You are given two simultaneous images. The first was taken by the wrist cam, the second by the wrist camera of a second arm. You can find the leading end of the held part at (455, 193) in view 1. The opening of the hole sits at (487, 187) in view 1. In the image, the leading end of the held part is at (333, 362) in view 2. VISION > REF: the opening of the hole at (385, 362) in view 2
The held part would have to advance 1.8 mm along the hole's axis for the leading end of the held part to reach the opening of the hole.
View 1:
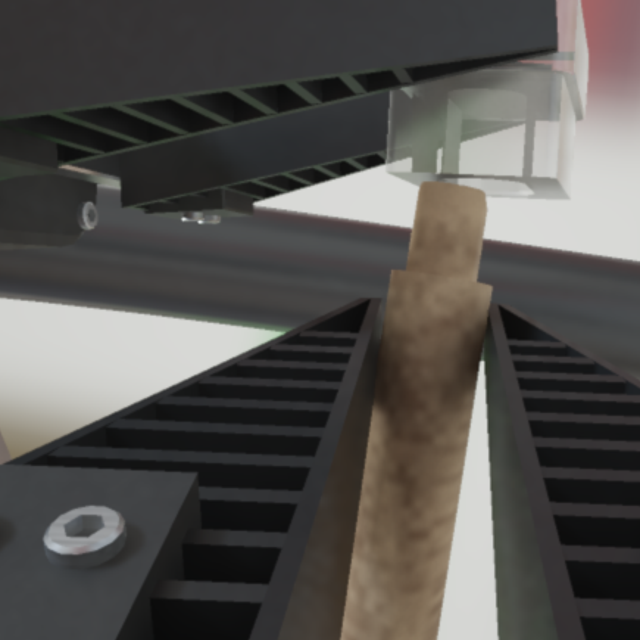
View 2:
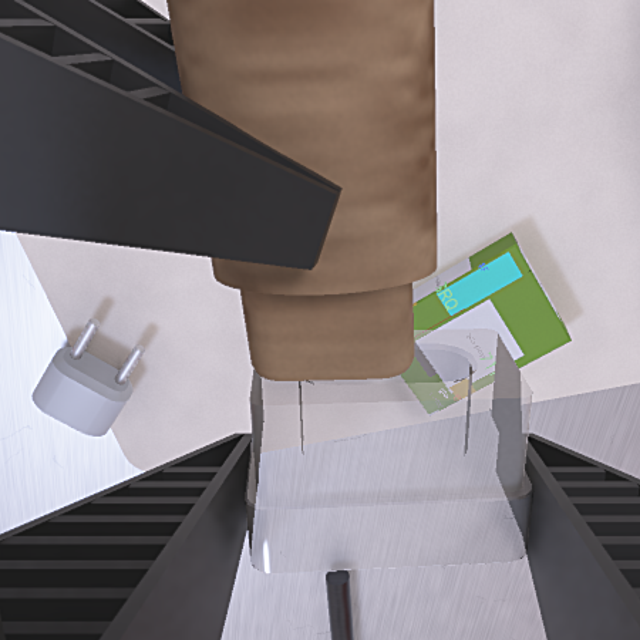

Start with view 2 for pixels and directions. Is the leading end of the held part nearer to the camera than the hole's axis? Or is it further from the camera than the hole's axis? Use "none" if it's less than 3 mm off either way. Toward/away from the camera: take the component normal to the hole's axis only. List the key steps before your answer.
View 2: tip at (333, 362), hole at (385, 362)
View 1: tip at (455, 193), hole at (487, 187)
Let g be the gap along the axis, d the offset away from view 2's camera, and s the offset to the right in view 2
s ≈ -6.7 mm
In view 2 it looks 0.0 mm out along the axis: 0.92 g + 0.4 d + 0.01 s = 0.0
In view 1 it looks -4.6 mm across the axis (right is positive): 0.99 d + 0.1 s = -4.6
Solving: g = 1.8 mm, d = -4.0 mm
Answer: Nearer
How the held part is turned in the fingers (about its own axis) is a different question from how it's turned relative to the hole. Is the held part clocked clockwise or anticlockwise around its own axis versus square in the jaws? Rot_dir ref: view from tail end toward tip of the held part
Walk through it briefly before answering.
Across its tip, its midline runs from (257, 364) to (410, 360)
Square in the fingers, that would run from (259, 361) to (410, 364)
So it's rolled about 5° anticlockwise
Answer: Anticlockwise
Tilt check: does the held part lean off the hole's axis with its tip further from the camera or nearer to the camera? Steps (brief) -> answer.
If it were straight, the held part would be seen about 67° from end-on
It's seen about 62° from end-on
Its tail end leans 67 - 62 = 5° nearer to the camera, so its tip points further from the camera
Answer: Further
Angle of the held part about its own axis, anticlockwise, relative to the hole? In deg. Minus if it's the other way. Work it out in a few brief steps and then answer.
Across its tip, its midline runs from (257, 364) to (410, 360)
Matched to the hole, that would run from (256, 369) to (410, 356)
So it's rolled about 7° clockwise
Answer: -7
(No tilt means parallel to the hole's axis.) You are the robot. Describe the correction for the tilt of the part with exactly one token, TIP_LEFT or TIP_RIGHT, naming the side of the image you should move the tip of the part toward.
TIP_LEFT
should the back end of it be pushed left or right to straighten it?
right
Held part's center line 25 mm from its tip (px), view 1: (429, 363)
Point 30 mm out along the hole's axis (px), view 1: (476, 382)
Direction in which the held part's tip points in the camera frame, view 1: [0.16, -0.99, 0.02]
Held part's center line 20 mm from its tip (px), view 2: (319, 208)
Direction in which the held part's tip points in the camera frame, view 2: [0.05, 0.84, 0.54]
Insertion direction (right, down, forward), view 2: [-0.01, 0.88, 0.47]
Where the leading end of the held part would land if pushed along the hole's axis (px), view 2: (334, 375)
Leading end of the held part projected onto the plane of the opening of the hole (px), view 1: (456, 181)
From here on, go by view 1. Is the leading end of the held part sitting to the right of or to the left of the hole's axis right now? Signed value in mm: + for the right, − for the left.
-4.7
